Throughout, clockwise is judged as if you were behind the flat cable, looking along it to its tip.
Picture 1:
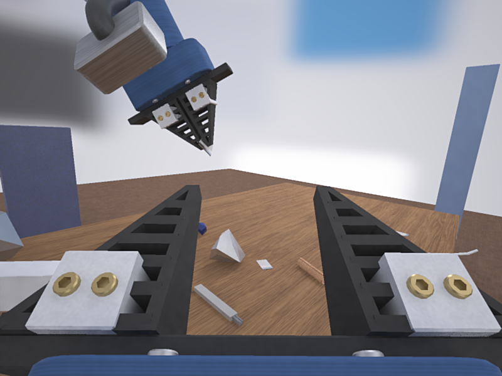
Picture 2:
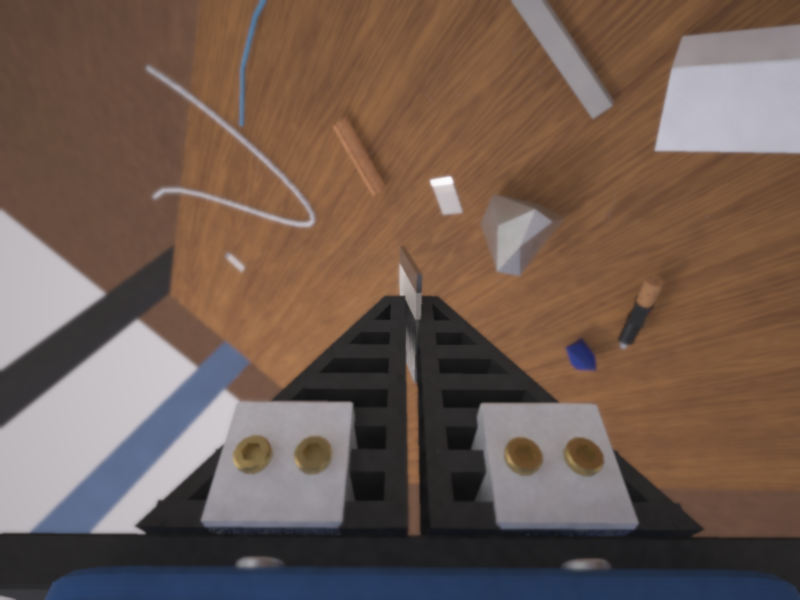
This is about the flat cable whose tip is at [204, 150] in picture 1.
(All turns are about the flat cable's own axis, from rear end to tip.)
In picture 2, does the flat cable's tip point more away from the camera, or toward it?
Toward

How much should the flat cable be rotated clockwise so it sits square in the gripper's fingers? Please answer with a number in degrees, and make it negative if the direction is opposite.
-12.3
